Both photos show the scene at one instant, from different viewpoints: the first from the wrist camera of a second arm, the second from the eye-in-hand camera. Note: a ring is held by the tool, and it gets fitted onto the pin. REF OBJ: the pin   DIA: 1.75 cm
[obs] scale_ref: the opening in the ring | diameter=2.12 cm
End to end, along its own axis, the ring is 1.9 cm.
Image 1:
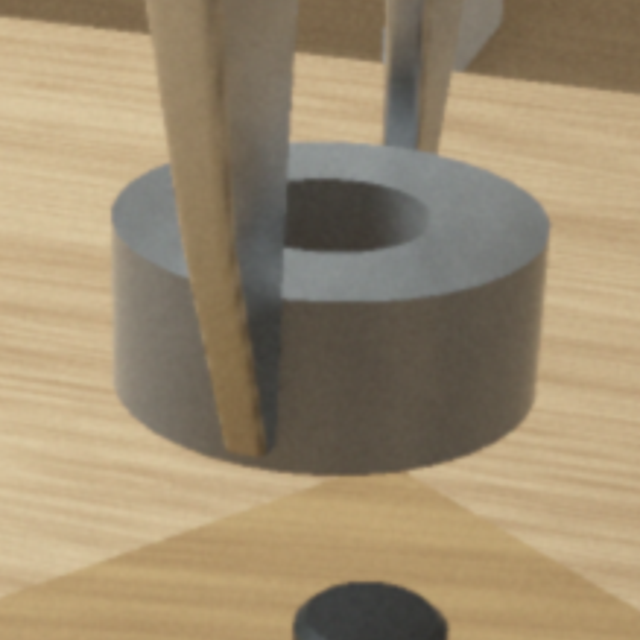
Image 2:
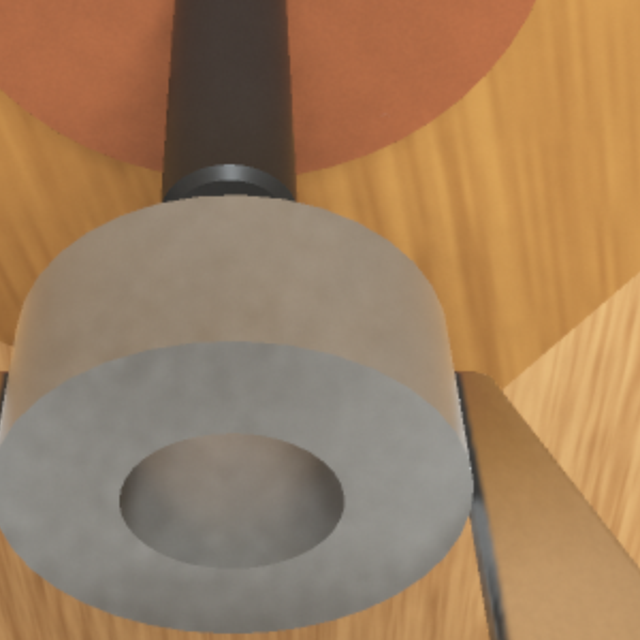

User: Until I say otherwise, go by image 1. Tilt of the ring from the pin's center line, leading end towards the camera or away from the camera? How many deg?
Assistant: 0 degrees
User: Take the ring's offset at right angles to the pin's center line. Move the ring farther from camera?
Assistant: No
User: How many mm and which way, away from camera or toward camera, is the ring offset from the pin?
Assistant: 2.4 mm away from the camera.
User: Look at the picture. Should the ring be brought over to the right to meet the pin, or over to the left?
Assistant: right
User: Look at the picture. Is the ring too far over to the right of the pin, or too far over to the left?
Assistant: left
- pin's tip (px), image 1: (371, 615)
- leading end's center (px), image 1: (323, 377)
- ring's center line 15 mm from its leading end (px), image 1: (328, 247)
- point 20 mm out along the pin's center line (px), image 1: (381, 457)
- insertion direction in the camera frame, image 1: [-0.02, 0.90, 0.44]
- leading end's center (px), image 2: (232, 355)
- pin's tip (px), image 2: (229, 224)
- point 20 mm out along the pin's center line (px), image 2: (228, 344)
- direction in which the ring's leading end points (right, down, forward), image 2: [0.00, -0.64, 0.77]
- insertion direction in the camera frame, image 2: [0.00, -0.65, 0.76]
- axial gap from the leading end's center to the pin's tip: 27.9 mm
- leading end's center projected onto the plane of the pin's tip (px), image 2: (232, 182)
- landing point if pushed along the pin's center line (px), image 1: (313, 600)
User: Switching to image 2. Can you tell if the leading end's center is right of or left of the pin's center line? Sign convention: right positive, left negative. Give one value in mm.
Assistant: 0.4
